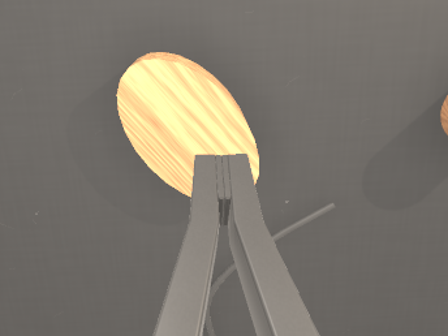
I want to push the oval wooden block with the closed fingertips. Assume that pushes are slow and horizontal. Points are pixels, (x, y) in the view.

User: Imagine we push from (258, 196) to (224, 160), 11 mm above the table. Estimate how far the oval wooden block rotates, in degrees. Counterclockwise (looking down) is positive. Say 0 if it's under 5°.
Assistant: 0
